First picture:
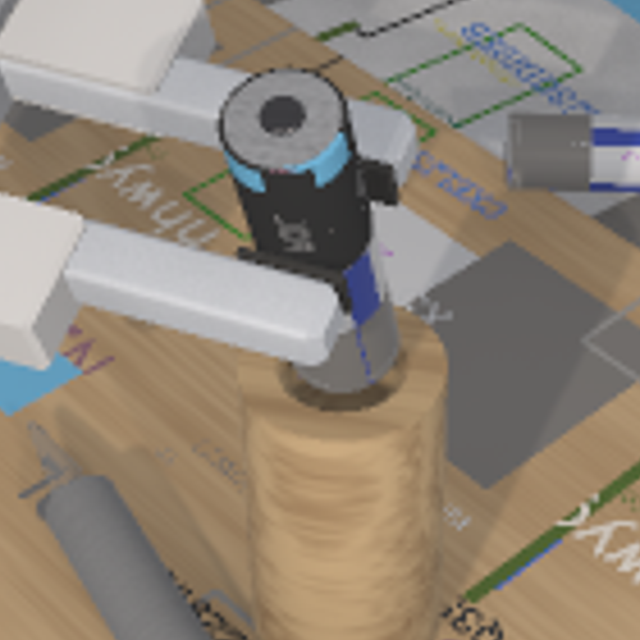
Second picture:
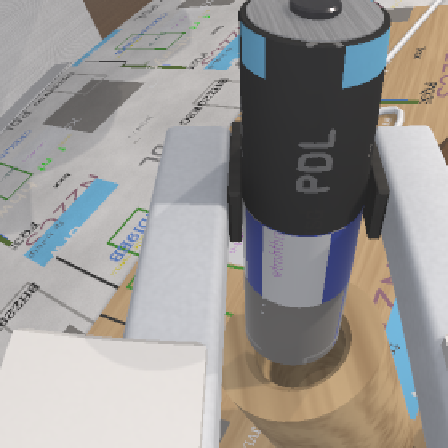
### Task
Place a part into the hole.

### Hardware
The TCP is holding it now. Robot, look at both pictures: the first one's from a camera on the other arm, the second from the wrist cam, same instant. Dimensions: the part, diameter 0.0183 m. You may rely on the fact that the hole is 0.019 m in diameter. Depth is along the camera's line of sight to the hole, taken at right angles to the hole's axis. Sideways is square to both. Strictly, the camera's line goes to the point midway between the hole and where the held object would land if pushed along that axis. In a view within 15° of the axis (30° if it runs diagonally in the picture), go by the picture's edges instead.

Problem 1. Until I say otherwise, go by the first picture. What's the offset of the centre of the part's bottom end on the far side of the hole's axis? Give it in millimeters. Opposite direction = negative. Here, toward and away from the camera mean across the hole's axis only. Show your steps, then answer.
The first picture: lower end at [345, 345], hole at [342, 365]
The second picture: lower end at [292, 326], hole at [297, 343]
Let g be the gap along the axis, d the offset away from the first picture's camera, and s the offset to the right in the first picture
s ≈ 0.5 mm
In the first picture it looks 3.4 mm out along the axis: 0.72 g + 0.7 d = 3.4
In the second picture it looks 0.7 mm across the axis (right is positive): -1.0 d - 0.04 s = 0.7
Solving: g = 5.4 mm, d = -0.7 mm
Answer: -0.7
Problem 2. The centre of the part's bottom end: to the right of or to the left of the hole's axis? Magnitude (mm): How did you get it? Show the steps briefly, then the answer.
Lower end at [345, 345], hole at [342, 365]
Gap along the axis ≈ 5.4 mm
Pushed straight in, it lands at [345, 368]
Its miss has a component of 3.0 px right
Scale that way ≈ 5.99 px/mm
Offset = 3.0 / 5.99 = 0.5 mm
Answer: 0.5 mm right
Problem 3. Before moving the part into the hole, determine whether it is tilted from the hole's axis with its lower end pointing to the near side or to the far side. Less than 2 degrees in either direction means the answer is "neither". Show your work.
Lower end at [345, 345]
50 mm back along its center line: [299, 178]
If it were straight, that would be at [340, 103]
The difference has a component of 60.5 px to the near side
At about 4.15 px/mm, that's 60.5 / 4.15 = 14.6 mm
Its back end leans asin(14.6 / 50) = 17° that way, so its lower end points to the far side
Answer: Far side
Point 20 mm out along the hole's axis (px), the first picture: [340, 276]
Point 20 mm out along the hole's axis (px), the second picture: [267, 288]
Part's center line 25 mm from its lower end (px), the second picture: [299, 242]
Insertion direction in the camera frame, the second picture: [0.32, 0.80, 0.50]
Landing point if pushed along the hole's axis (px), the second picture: [299, 339]
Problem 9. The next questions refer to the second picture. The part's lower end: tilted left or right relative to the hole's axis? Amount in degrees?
17 degrees left
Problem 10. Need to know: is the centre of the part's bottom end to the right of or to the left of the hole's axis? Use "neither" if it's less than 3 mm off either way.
neither
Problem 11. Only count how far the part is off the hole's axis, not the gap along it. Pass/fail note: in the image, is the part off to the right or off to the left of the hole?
Off to the right
